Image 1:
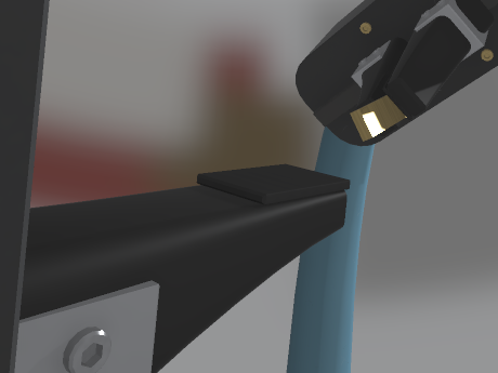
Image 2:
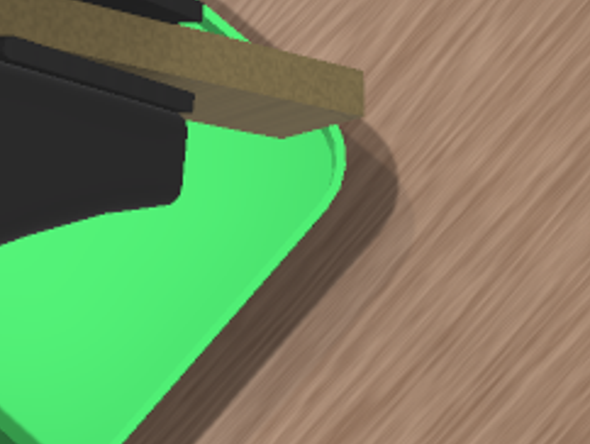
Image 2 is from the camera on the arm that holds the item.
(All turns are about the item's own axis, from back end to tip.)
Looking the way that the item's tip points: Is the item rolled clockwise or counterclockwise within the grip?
counterclockwise

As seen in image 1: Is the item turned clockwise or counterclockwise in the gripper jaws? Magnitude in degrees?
clockwise, 9°

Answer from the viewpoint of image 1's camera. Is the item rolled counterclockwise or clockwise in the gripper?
clockwise
